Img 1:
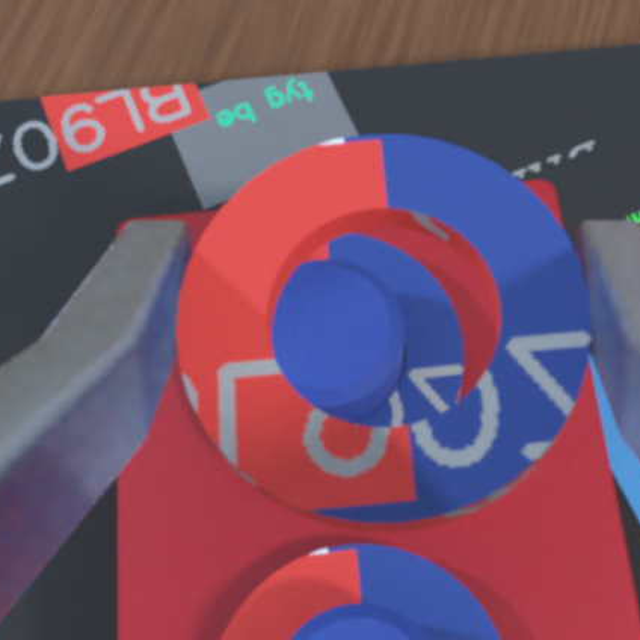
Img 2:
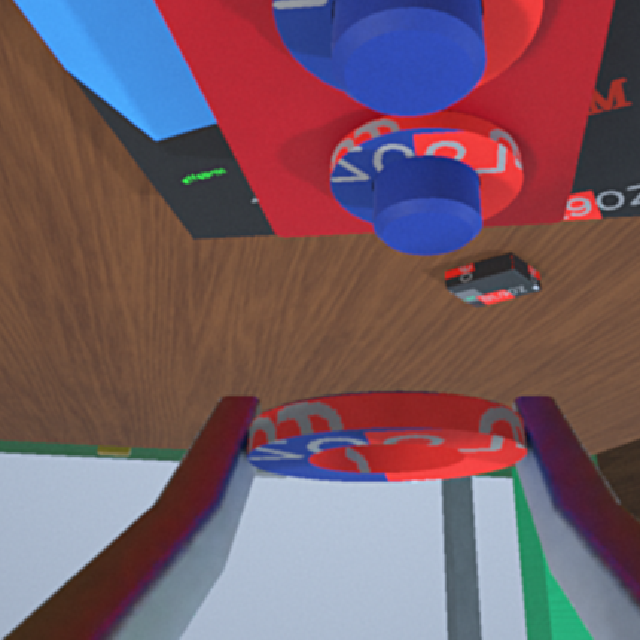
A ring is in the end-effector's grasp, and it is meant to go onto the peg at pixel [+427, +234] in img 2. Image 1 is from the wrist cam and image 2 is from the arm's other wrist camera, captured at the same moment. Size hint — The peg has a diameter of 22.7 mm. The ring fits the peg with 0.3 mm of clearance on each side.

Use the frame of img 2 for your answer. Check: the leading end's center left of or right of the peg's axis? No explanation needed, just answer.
left

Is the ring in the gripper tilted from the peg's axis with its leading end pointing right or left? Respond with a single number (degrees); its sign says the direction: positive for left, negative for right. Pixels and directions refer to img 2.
+1

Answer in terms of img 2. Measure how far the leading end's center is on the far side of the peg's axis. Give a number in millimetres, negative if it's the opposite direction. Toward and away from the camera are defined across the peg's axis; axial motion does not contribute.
-16.8

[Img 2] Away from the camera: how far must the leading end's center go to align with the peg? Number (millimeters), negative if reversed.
+16.8
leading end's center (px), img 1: (384, 329)
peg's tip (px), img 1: (325, 325)
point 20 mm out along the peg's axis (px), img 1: (317, 269)
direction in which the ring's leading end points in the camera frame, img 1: [0.01, 0.45, 0.89]
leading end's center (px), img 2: (386, 428)
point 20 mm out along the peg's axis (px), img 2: (431, 327)
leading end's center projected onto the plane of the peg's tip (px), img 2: (386, 193)
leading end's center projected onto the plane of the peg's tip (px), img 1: (384, 439)
